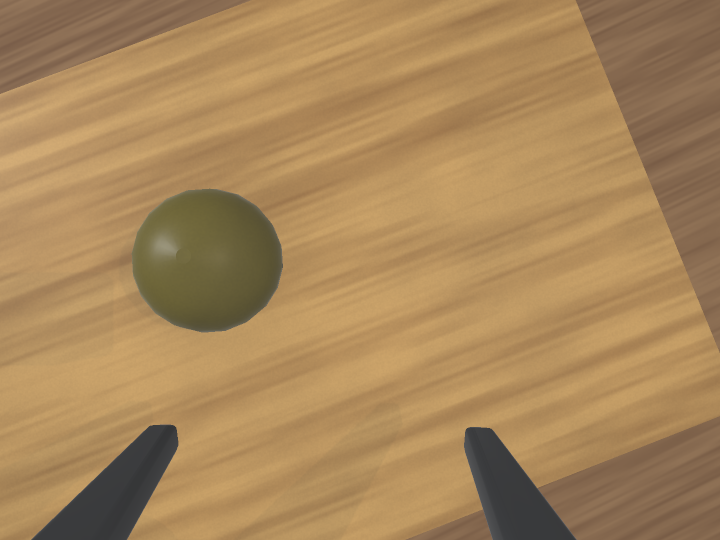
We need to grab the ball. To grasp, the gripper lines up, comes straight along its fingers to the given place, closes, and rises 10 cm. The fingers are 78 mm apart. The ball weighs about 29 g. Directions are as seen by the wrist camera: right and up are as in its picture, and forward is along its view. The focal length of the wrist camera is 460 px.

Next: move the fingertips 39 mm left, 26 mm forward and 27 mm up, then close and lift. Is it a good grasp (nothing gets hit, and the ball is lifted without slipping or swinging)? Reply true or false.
false

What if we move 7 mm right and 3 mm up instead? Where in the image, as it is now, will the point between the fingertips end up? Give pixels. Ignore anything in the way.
(345, 426)

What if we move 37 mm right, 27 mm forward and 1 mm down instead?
(439, 411)

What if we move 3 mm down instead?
(321, 449)

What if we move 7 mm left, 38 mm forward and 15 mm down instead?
(310, 441)
